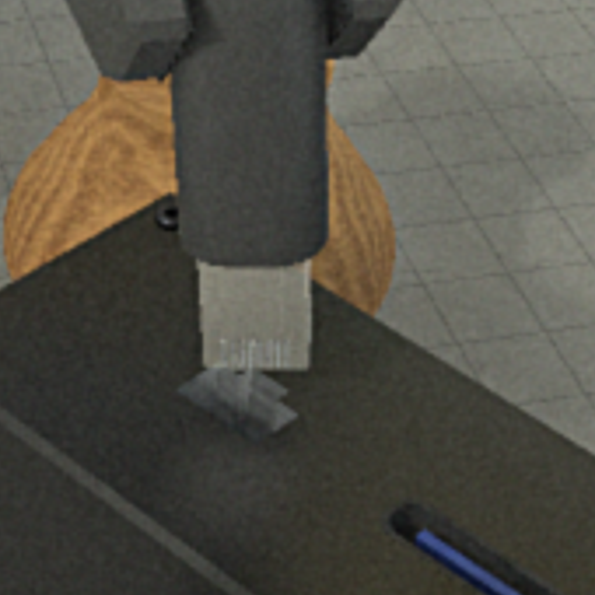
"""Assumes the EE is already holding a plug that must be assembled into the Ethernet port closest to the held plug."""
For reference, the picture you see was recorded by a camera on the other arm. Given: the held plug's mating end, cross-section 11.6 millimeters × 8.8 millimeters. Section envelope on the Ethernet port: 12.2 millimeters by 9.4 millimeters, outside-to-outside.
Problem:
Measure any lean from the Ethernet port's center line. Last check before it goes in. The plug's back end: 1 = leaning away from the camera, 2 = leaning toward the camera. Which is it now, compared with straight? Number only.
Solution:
1
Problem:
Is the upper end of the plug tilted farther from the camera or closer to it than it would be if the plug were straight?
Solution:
farther
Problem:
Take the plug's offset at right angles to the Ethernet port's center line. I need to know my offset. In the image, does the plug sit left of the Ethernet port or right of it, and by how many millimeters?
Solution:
Right of it, 1.7 mm
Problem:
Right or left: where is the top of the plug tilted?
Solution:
left
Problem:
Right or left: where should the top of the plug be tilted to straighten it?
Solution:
right
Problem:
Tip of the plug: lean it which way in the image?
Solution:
Left
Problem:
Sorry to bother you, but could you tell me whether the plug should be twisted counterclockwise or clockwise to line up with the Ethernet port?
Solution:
Clockwise
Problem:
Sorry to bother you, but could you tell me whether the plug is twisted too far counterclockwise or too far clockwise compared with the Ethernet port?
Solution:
Counterclockwise
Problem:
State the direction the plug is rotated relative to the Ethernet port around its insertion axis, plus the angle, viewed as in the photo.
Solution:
counterclockwise, 38°
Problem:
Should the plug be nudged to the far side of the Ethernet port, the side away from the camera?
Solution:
No
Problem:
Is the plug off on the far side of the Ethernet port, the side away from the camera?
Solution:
Yes
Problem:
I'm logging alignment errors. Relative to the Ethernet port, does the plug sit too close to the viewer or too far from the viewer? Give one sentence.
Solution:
It sits too far from the viewer.
